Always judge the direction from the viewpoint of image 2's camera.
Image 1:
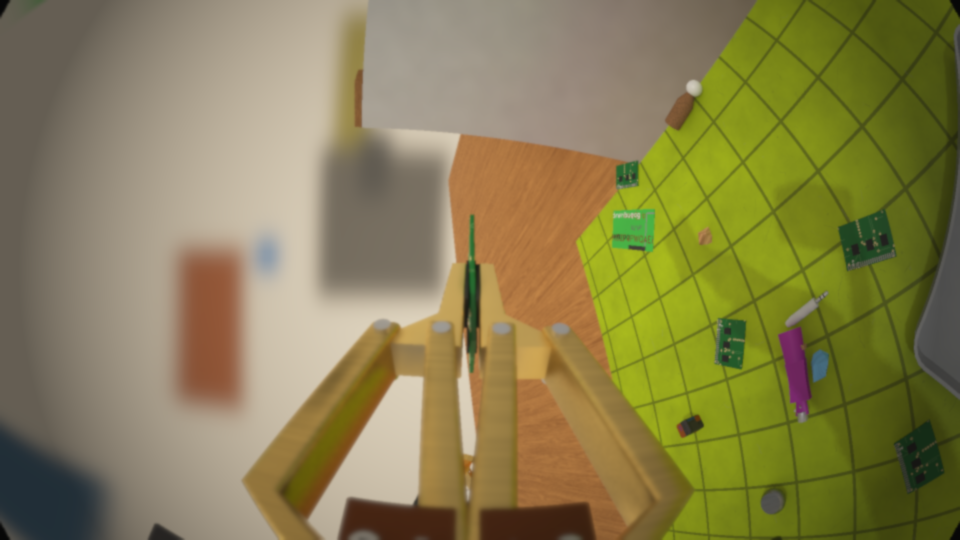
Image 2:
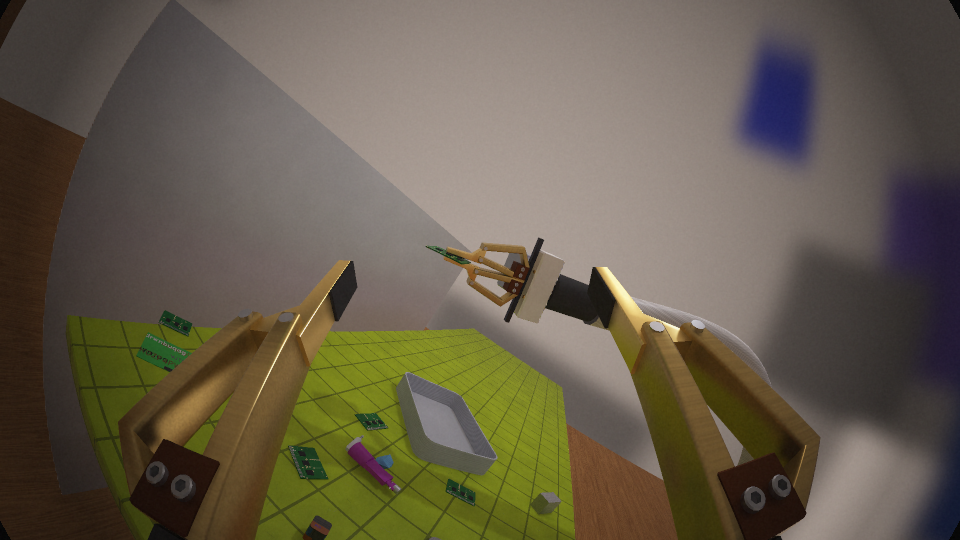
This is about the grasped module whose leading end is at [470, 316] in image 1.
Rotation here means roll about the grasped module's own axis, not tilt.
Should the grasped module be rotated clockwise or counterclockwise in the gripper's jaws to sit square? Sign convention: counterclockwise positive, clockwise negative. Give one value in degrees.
1.9
